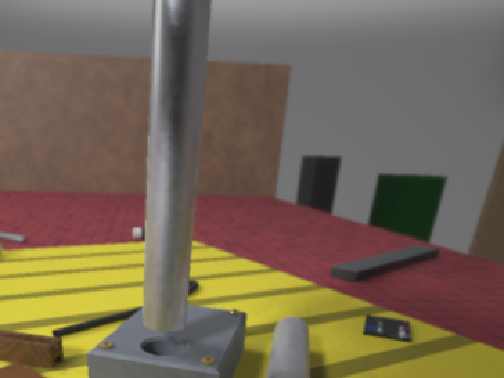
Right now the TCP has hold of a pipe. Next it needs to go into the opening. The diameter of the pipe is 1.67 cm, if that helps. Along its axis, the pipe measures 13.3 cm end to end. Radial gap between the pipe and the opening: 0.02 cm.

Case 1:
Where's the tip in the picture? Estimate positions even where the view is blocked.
(164, 323)
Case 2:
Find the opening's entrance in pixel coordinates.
(164, 345)
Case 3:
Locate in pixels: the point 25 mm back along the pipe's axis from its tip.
(167, 258)
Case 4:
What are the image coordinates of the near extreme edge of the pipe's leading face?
(163, 331)
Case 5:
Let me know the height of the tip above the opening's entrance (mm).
8.5
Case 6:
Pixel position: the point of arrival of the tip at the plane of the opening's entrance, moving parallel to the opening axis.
(163, 343)
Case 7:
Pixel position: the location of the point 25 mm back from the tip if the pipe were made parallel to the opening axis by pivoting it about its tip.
(165, 258)
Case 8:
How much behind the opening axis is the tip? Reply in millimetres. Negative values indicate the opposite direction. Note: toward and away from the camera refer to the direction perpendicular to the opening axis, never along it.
1.8
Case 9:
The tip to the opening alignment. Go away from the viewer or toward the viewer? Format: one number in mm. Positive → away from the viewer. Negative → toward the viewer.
-1.8
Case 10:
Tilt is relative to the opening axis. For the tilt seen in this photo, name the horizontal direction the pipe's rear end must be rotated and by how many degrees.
Left, 2°
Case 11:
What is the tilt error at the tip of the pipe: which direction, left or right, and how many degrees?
Left, 2°
